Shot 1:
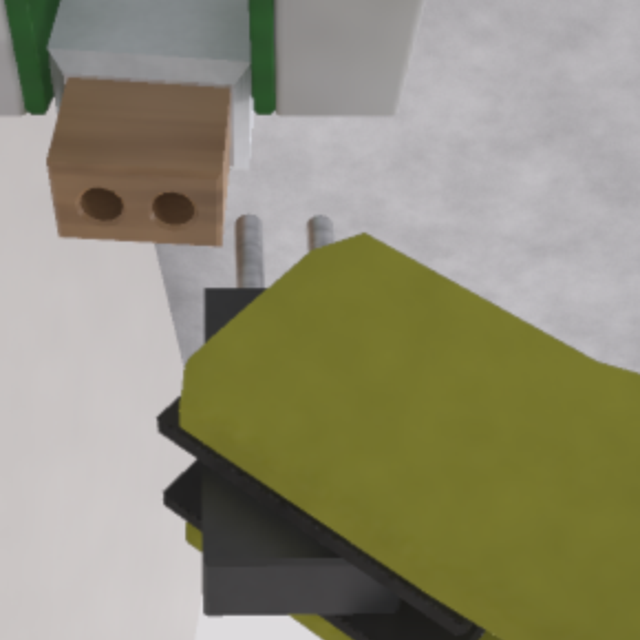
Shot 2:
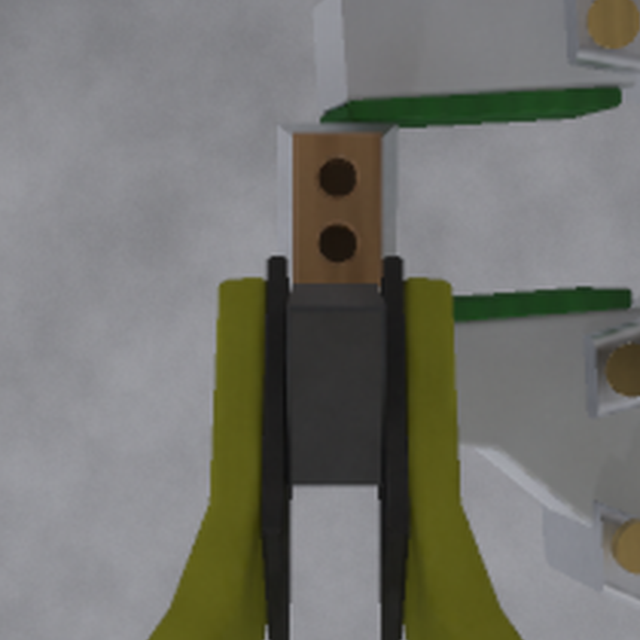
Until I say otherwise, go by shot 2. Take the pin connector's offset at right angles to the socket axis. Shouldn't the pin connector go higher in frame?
Yes
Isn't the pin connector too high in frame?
No
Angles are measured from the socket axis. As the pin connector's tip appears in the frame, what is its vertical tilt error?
Tip tilted up
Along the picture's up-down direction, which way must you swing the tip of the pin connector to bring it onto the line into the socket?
Downward
